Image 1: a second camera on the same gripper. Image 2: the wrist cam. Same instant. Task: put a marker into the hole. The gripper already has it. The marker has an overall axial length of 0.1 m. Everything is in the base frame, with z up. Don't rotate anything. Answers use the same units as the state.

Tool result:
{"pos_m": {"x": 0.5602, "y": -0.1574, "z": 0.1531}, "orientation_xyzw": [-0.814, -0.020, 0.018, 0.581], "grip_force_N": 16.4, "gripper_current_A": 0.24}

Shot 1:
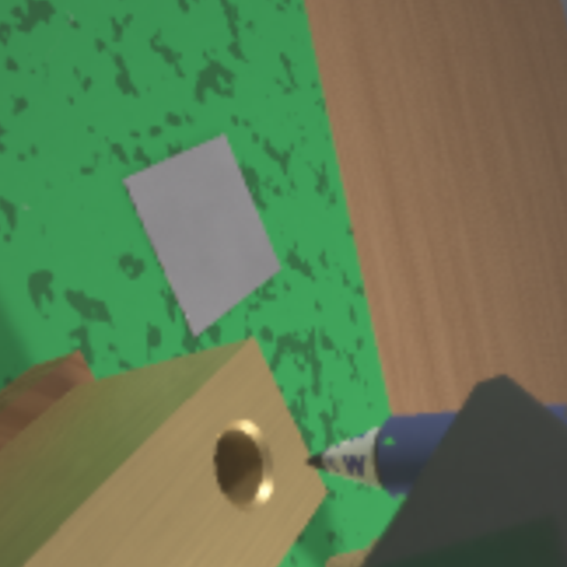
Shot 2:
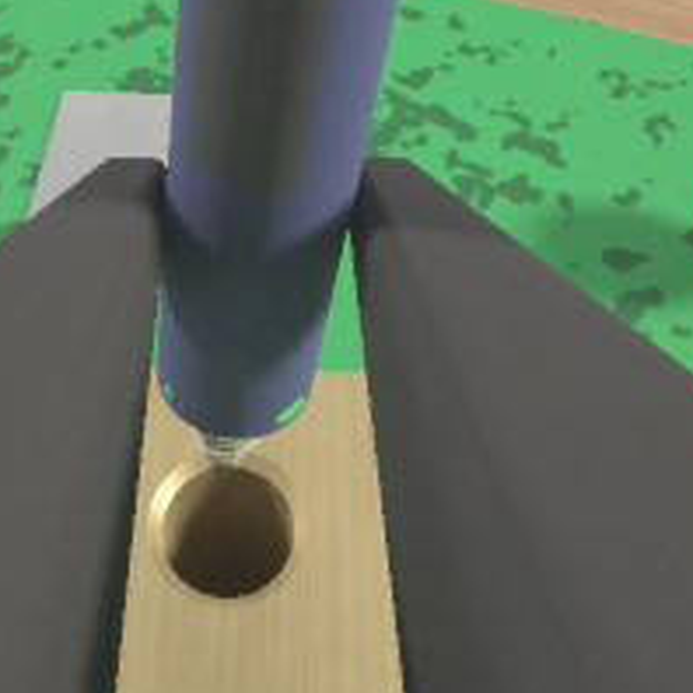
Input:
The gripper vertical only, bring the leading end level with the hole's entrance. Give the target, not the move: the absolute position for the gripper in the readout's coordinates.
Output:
{"x": 0.5602, "y": -0.1574, "z": 0.1376}
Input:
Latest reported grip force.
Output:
16.4 N
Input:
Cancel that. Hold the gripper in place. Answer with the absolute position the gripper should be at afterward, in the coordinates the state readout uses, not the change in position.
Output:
{"x": 0.5602, "y": -0.1574, "z": 0.1531}
